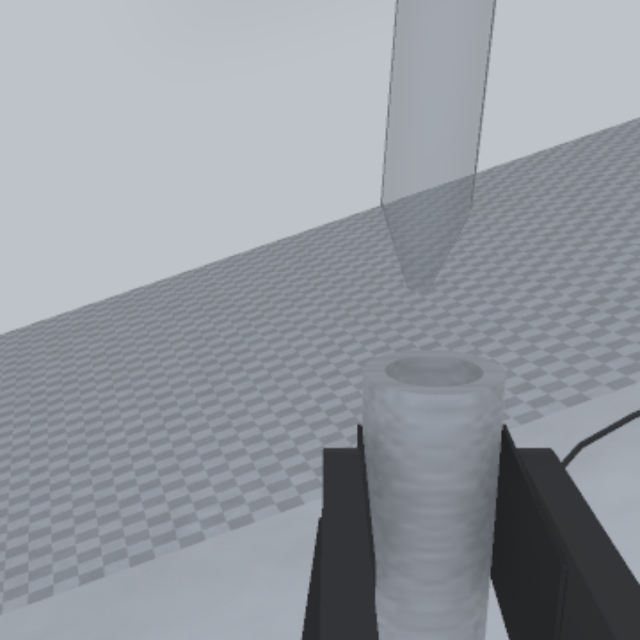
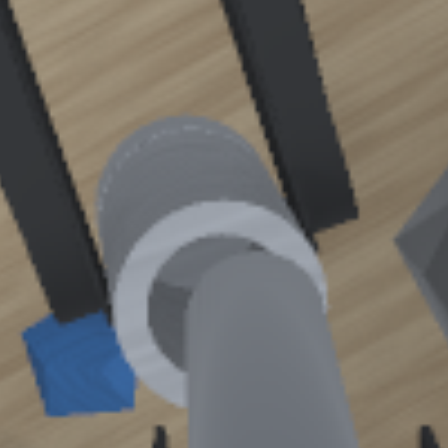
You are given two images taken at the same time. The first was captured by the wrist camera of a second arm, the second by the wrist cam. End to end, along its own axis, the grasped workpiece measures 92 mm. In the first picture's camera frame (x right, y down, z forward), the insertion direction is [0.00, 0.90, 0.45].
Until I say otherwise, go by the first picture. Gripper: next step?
Swing the grasped workpiece's tail end 3° left, pivoting on its tip. Move the grasped workpiece 2.4 mm right and 2.7 mm away from the camera. Then push it straight in.
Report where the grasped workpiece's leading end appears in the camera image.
x=418, y=289
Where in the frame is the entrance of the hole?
x=434, y=370
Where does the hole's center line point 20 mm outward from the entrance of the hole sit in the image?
x=441, y=208
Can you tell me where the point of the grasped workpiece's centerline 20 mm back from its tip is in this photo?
x=435, y=112
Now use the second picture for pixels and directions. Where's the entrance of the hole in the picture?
x=220, y=308
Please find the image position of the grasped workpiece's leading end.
x=252, y=296
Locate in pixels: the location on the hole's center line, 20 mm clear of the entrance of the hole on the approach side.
x=239, y=359
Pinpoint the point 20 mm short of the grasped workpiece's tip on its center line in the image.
x=259, y=349
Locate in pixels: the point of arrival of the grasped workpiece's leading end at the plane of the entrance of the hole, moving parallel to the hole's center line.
x=241, y=270
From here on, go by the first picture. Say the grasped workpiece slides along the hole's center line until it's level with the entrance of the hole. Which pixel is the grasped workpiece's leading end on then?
x=414, y=377
